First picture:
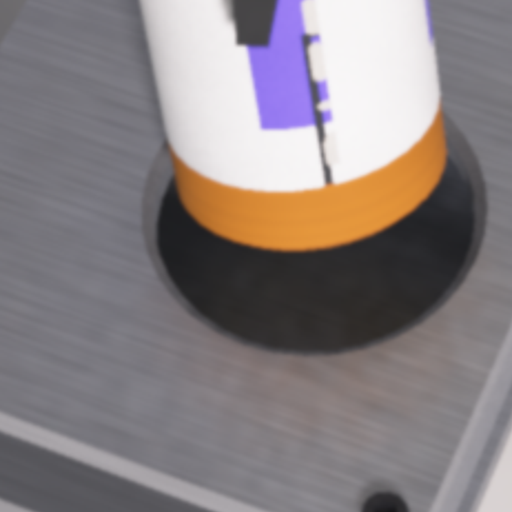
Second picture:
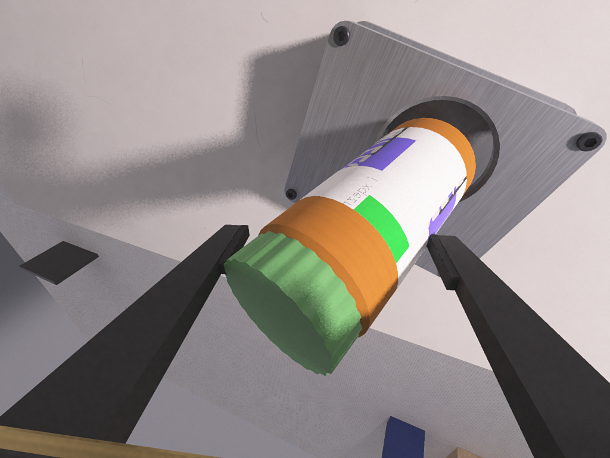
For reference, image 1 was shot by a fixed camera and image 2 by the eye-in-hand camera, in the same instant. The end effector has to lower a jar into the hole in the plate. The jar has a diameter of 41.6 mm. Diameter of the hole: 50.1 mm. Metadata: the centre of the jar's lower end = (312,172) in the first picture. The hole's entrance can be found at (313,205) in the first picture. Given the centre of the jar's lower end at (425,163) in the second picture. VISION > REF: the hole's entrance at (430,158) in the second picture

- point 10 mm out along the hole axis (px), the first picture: (311,169)
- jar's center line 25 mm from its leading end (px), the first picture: (290,38)
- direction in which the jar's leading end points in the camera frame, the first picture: [0.15, 0.81, 0.57]
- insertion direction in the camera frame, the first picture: [0.07, 0.58, 0.81]
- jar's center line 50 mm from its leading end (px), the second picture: (367,222)
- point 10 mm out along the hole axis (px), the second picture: (429,166)
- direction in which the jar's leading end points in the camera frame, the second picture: [0.64, -0.55, 0.53]
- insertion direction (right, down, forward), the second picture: [0.38, -0.55, 0.74]
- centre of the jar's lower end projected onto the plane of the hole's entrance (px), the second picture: (426,158)
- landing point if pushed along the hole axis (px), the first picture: (313,195)
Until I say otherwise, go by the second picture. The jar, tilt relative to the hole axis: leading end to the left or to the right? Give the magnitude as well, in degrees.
right, 19 deg
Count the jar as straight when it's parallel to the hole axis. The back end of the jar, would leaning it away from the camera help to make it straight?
No
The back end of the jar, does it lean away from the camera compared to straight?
Yes
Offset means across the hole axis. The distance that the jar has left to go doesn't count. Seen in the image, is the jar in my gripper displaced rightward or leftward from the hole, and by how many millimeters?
Leftward, 1.9 mm
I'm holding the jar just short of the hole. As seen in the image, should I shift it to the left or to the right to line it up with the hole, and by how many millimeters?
To the right, 1.9 mm
